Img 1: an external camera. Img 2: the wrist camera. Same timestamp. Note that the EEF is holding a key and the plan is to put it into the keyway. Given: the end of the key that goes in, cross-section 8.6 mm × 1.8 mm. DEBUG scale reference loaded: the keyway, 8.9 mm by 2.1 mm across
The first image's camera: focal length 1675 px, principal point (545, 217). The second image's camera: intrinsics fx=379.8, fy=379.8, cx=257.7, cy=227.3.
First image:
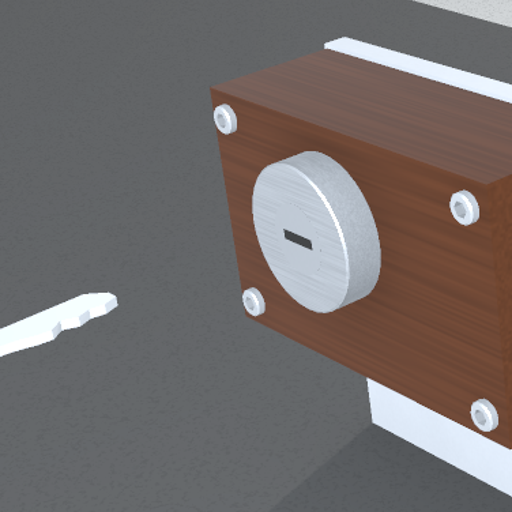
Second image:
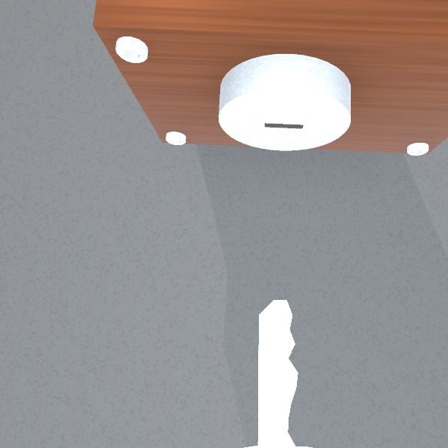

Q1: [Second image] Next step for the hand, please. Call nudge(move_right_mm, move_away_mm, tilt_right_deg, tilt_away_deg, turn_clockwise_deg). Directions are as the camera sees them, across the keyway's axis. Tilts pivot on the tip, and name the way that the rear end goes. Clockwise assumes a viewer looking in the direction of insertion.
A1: nudge(-0.5, 3.2, -2, 0, 0)
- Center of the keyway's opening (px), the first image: (298, 239)
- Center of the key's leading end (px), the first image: (112, 298)
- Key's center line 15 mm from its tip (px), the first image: (36, 331)
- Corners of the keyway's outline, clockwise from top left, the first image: (283, 228), (311, 240), (312, 250), (285, 238)
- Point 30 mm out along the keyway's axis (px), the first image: (162, 295)
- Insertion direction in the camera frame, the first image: [0.72, -0.33, 0.61]
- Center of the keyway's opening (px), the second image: (283, 125)
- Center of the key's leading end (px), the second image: (280, 300)
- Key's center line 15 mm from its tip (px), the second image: (280, 377)
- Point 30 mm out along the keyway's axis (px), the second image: (279, 254)
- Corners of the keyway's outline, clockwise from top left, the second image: (264, 122), (303, 124), (302, 128), (264, 127)
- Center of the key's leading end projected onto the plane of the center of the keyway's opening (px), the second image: (286, 119)
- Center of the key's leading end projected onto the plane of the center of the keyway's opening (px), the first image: (296, 224)
